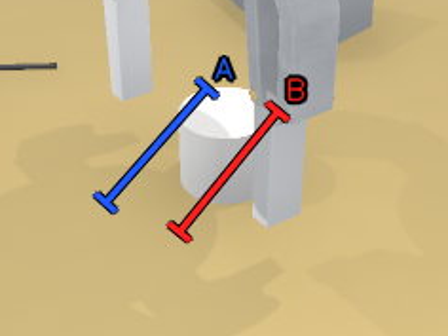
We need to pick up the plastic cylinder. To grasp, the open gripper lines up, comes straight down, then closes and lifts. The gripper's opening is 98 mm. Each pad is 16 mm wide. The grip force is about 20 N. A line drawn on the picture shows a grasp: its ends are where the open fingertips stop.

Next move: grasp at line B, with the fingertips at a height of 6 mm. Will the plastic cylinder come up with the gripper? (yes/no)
yes
